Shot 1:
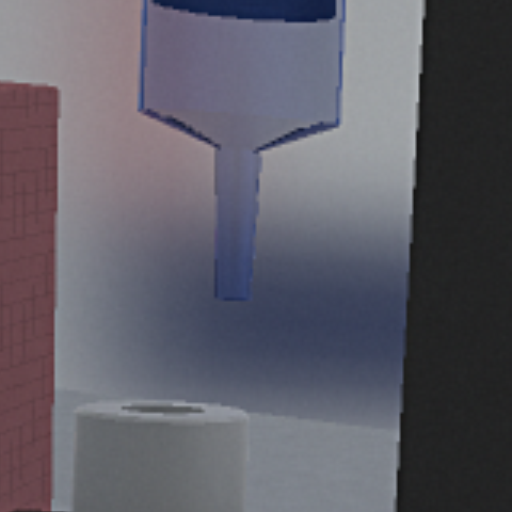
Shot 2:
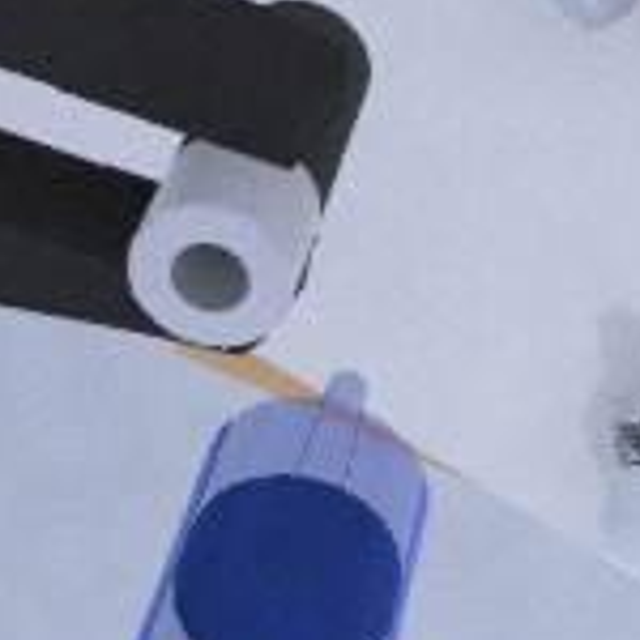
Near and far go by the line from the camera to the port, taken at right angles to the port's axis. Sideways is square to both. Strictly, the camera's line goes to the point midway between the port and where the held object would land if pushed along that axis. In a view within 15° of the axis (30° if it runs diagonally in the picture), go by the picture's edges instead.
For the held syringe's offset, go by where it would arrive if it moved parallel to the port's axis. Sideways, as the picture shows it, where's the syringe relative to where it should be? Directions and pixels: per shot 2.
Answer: Too far right
